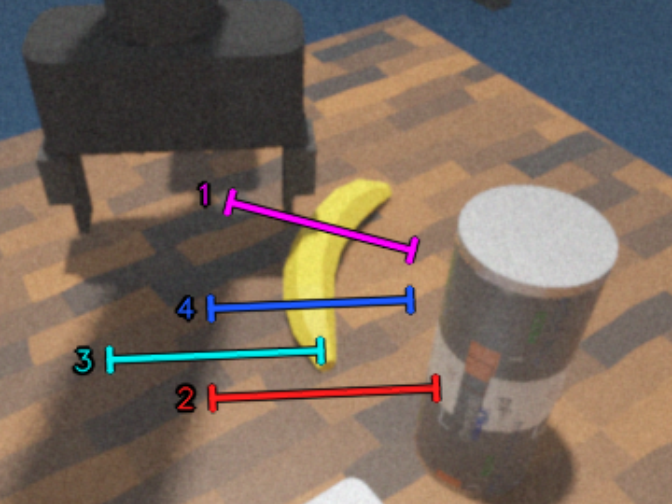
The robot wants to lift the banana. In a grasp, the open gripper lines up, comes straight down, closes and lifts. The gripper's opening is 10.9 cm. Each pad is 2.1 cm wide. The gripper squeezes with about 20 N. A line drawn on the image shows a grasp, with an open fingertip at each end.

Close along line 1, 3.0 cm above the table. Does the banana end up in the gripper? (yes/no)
no
